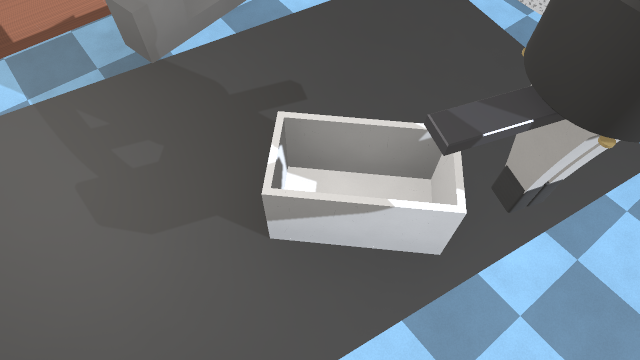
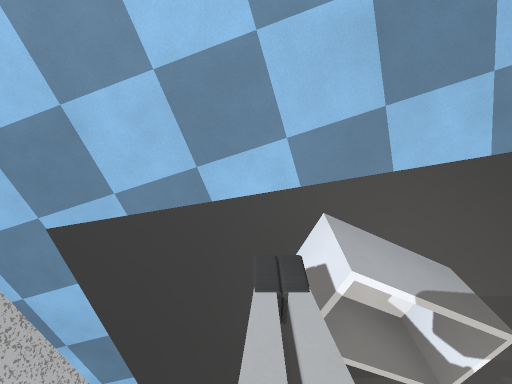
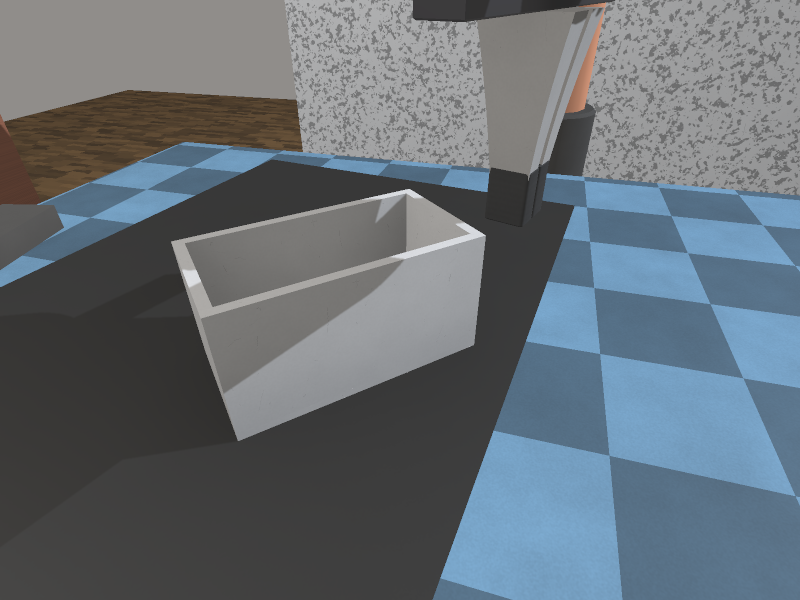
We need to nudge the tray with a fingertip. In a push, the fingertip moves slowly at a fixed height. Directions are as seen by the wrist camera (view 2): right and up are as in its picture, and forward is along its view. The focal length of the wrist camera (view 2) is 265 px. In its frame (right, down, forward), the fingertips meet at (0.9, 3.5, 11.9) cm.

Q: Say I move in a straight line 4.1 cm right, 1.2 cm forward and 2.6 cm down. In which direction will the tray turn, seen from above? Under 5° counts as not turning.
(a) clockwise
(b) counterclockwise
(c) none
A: c

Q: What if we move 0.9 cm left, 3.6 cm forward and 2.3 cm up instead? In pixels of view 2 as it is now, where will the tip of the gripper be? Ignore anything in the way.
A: (257, 213)

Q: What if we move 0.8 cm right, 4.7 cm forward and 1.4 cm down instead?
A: (283, 270)
